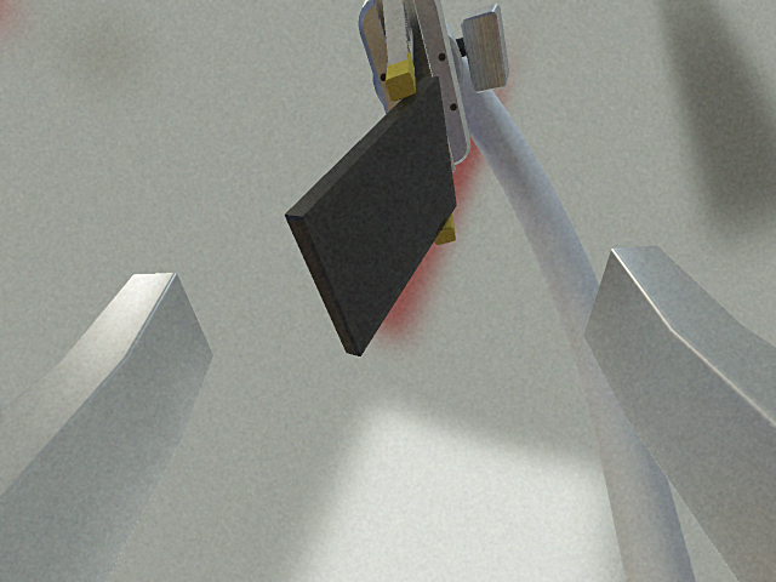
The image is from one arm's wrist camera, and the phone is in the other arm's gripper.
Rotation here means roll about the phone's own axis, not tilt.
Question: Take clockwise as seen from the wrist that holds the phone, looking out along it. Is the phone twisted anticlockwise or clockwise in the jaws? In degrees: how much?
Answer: 6 degrees anticlockwise
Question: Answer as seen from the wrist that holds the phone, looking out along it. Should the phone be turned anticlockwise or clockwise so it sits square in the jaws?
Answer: Clockwise
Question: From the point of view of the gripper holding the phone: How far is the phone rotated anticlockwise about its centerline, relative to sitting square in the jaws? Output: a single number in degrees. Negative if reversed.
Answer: 6
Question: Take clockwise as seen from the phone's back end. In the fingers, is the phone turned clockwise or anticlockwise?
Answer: Anticlockwise
